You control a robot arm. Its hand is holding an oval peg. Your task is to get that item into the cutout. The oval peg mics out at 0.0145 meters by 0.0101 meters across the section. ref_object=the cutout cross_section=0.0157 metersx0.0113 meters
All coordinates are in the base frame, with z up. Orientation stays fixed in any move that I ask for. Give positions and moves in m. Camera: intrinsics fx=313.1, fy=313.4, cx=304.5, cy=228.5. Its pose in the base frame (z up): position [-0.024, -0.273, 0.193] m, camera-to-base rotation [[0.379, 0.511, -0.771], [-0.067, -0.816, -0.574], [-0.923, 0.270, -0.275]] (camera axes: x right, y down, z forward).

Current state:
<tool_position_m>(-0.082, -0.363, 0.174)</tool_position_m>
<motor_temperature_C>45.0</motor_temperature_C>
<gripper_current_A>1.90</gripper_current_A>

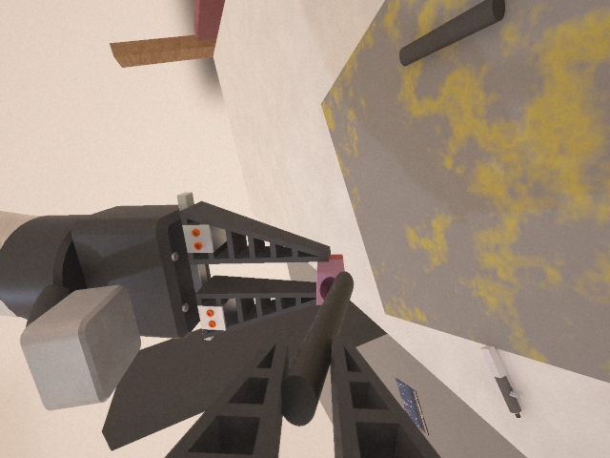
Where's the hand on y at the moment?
-0.363 m

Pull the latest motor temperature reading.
45.0 C

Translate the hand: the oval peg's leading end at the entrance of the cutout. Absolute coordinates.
(-0.087, -0.369, 0.180)

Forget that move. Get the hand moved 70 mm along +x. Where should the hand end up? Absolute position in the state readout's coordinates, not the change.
(-0.012, -0.363, 0.174)
